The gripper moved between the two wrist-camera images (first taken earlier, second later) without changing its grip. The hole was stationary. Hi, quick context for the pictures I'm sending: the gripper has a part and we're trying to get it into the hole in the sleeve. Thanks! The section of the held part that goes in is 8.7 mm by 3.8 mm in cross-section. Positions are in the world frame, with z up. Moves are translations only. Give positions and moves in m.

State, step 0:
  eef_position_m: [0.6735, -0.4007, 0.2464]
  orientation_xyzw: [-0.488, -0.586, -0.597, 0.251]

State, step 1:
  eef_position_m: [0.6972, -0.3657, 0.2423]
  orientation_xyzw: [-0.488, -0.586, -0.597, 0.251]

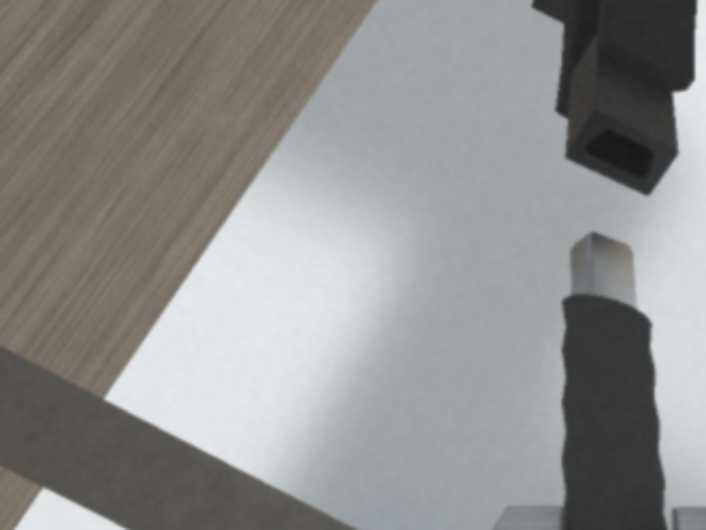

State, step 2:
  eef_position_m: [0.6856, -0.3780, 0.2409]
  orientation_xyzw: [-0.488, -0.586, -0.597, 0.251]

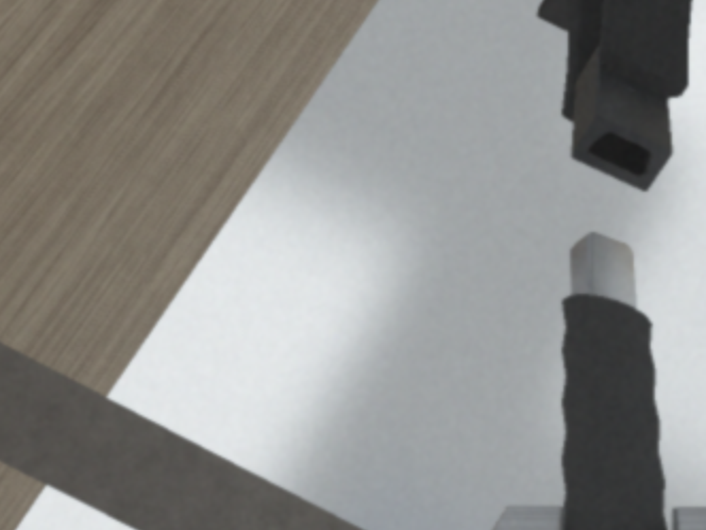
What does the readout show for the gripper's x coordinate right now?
0.6856 m
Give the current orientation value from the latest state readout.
[-0.488, -0.586, -0.597, 0.251]
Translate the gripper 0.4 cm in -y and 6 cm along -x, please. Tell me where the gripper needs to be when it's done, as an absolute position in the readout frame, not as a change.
[0.6256, -0.3820, 0.2409]
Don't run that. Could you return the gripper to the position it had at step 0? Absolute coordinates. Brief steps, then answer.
Now at [0.6856, -0.3780, 0.2409]
Move by [-0.0121, -0.0227, 0.0055]
x: 0.6856 - 0.0121 = 0.6735
y: -0.3780 - 0.0227 = -0.4007
z: 0.2409 + 0.0055 = 0.2464
Answer: [0.6735, -0.4007, 0.2464]
